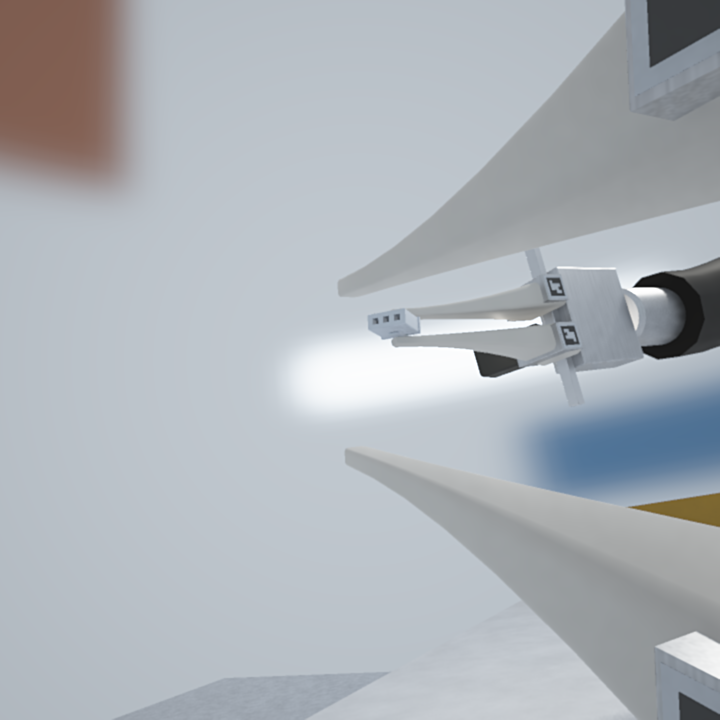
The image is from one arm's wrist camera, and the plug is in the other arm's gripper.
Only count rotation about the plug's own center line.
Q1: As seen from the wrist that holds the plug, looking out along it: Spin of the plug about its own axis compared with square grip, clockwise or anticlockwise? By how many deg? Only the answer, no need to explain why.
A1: anticlockwise, 8 degrees
